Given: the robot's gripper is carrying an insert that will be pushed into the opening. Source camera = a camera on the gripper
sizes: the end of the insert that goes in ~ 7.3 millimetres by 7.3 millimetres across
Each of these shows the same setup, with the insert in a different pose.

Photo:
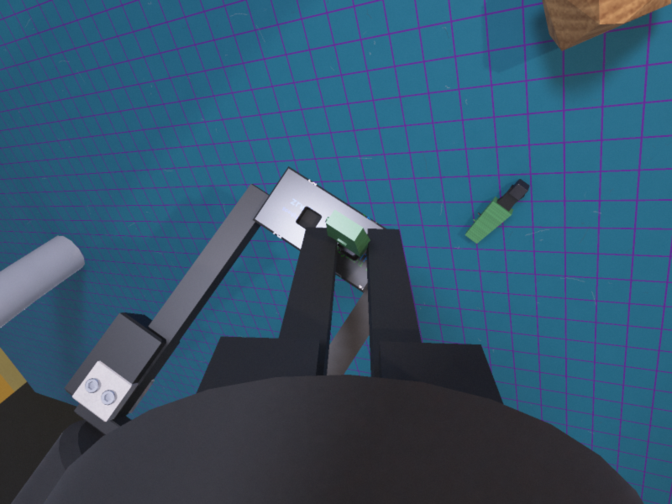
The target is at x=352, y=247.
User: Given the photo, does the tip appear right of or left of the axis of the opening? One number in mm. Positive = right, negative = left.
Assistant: 0.0
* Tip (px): x=351, y=244
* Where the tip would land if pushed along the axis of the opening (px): x=352, y=247

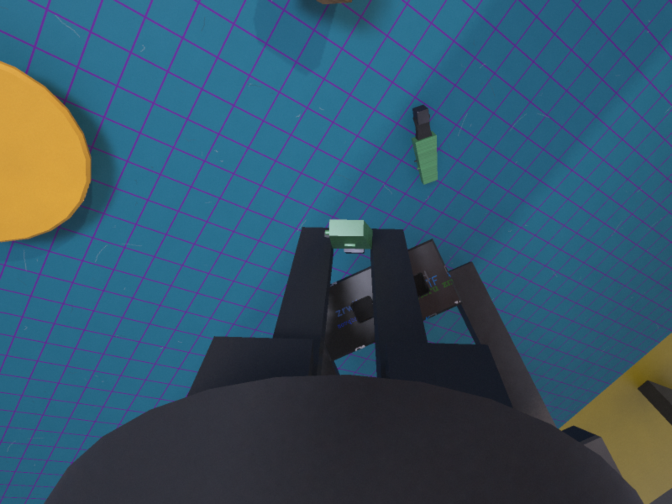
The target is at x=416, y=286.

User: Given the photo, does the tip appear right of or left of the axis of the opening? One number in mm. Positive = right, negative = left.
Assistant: -23.0
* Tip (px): x=355, y=244
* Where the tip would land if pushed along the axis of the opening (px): x=355, y=244

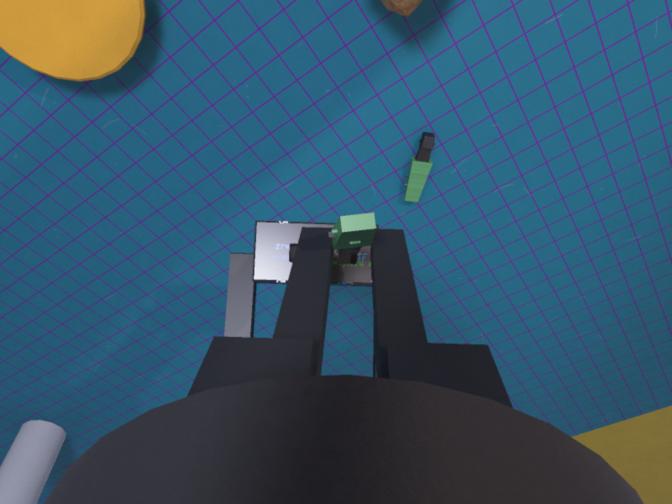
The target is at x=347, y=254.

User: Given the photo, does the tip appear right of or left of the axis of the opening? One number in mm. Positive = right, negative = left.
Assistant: -1.3
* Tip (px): x=348, y=245
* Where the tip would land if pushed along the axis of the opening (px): x=344, y=253

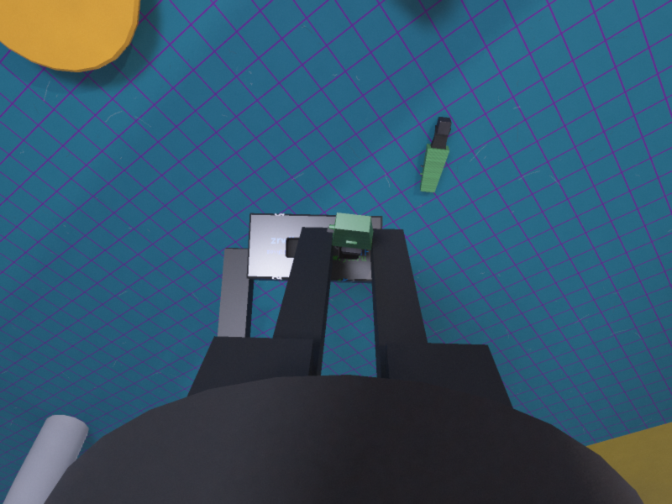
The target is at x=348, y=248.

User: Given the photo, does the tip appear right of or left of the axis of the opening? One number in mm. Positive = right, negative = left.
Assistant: 1.5
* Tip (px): x=352, y=245
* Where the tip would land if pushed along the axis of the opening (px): x=352, y=248

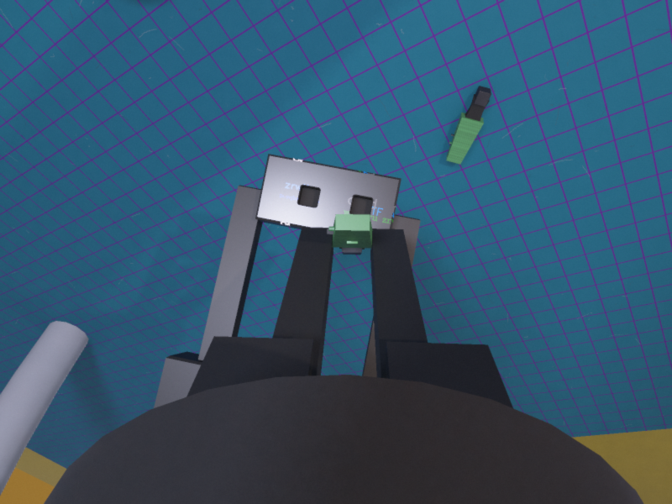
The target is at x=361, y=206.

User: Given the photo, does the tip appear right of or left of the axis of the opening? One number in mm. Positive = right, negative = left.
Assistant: -3.6
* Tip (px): x=352, y=245
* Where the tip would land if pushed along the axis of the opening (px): x=352, y=246

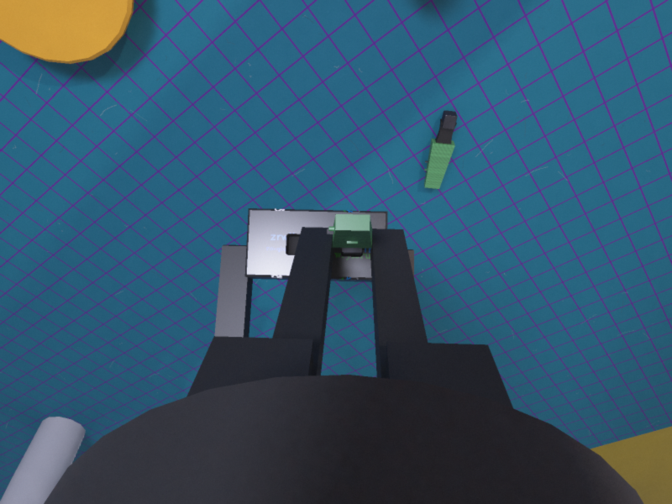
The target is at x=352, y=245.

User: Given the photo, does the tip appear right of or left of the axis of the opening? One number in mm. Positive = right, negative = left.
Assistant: 0.0
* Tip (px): x=352, y=245
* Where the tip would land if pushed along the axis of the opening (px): x=352, y=245

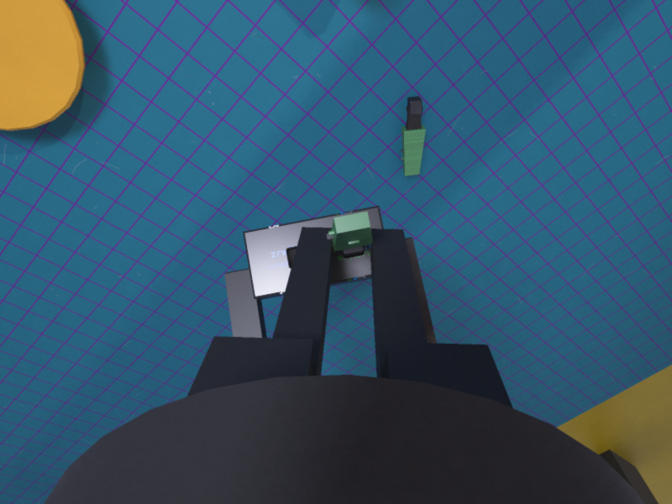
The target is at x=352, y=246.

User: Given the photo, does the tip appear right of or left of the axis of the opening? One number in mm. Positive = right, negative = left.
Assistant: -0.1
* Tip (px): x=351, y=245
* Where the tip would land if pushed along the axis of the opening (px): x=351, y=246
